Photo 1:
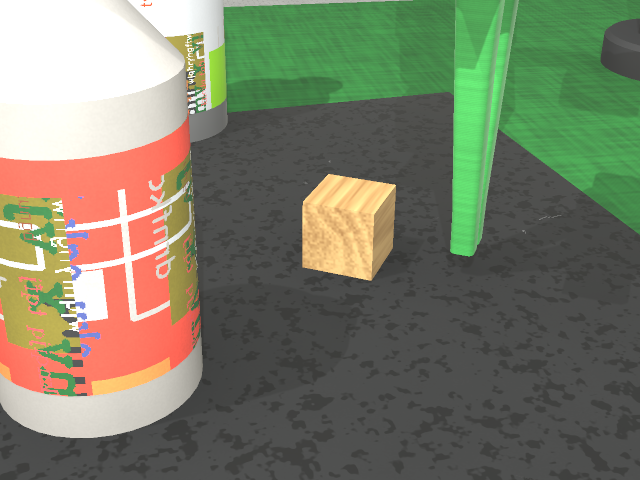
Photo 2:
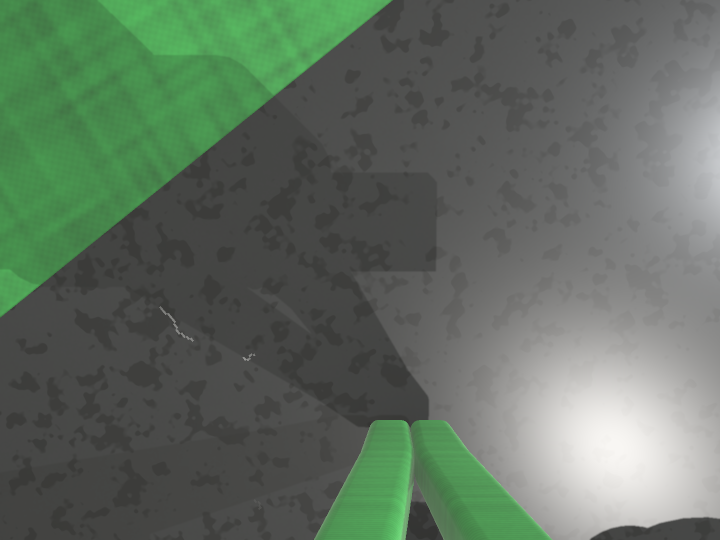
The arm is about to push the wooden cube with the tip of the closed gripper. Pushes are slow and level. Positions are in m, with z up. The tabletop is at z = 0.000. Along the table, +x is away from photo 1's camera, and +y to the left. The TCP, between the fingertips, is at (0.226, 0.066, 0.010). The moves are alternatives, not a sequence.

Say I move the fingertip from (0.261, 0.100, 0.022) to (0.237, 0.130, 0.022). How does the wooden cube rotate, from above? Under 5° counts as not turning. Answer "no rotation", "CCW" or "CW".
CCW

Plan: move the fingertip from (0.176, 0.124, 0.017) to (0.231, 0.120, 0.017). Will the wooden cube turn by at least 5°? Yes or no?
Yes

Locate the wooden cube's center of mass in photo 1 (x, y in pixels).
(349, 225)

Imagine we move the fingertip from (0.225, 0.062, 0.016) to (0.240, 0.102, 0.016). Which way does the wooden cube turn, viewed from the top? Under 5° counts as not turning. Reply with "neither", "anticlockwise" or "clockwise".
anticlockwise

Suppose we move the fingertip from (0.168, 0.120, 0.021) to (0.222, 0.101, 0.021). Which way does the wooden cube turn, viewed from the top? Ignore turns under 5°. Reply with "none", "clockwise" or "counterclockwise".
counterclockwise

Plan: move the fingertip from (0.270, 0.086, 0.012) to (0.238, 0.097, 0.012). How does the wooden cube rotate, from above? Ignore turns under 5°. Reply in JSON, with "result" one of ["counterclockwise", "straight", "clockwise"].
{"result": "clockwise"}

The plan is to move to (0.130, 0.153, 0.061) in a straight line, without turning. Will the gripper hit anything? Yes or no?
No

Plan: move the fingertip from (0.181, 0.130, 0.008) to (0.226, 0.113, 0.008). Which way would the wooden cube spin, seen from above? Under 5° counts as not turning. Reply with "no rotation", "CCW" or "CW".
no rotation

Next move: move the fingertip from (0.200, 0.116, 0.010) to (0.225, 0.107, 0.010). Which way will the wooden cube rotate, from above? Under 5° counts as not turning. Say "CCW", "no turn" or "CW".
CCW

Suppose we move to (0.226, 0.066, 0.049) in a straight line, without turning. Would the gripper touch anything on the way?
No
